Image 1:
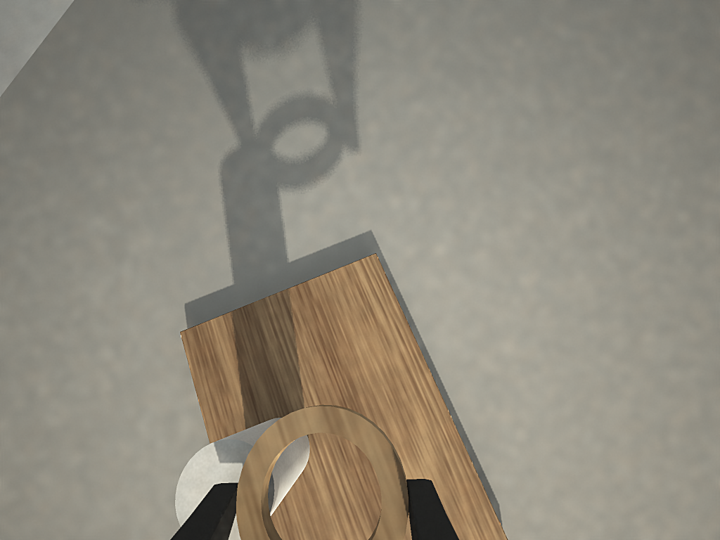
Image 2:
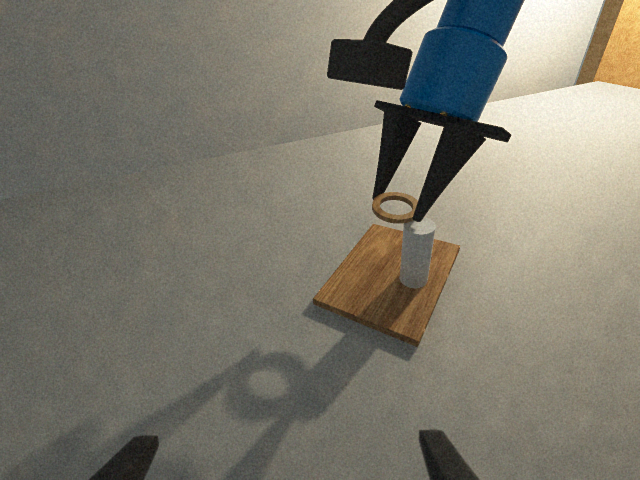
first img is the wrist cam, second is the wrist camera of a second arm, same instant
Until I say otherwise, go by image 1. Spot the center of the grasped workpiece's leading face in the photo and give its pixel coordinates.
(324, 493)

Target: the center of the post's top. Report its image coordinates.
(224, 493)

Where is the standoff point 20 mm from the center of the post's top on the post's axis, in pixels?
(188, 522)

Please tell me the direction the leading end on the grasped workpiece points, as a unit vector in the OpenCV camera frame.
[0.11, 0.28, 0.95]

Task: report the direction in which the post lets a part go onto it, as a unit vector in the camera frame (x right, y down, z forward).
[0.02, 0.29, 0.96]

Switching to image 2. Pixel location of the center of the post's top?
(419, 225)

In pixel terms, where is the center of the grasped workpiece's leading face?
(395, 209)

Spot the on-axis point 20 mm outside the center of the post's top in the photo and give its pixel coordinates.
(421, 204)

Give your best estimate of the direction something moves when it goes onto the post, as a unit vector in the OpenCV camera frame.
[0.09, 0.79, 0.61]

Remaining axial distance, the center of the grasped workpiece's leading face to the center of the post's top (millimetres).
4.1 mm

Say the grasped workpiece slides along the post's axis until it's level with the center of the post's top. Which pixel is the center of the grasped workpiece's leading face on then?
(395, 213)

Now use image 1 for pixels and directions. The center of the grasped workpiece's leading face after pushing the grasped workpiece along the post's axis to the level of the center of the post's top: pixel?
(326, 488)

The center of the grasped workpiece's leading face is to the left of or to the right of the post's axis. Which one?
Right

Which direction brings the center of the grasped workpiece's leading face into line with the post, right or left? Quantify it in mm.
Left, 26.2 mm

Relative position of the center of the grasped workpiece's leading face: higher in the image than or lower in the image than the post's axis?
Higher

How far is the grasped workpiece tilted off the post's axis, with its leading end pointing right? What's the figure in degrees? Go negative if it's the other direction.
+5

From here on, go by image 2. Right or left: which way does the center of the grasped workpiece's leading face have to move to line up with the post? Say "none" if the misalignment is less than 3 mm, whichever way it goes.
Right
